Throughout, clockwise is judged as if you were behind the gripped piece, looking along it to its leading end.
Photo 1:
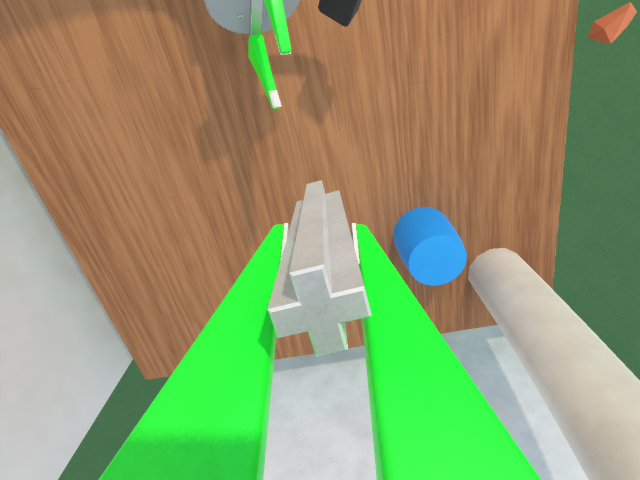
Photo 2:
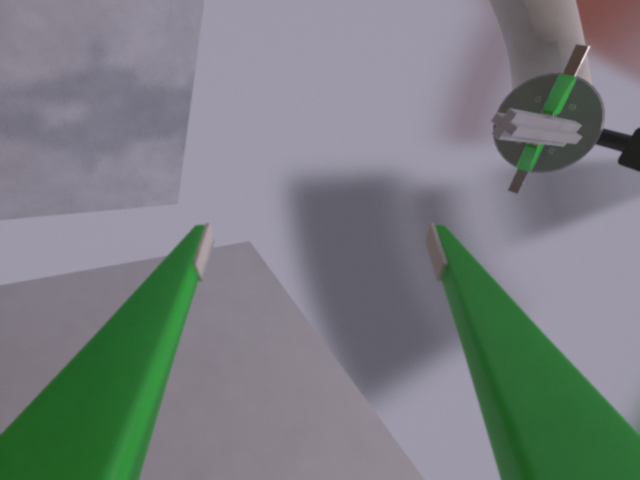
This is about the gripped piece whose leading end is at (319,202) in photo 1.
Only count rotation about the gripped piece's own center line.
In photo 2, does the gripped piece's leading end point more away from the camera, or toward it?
Toward
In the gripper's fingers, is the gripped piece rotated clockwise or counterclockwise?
Counterclockwise
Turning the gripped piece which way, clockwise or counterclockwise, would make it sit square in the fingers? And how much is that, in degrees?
Clockwise, 15.0 degrees
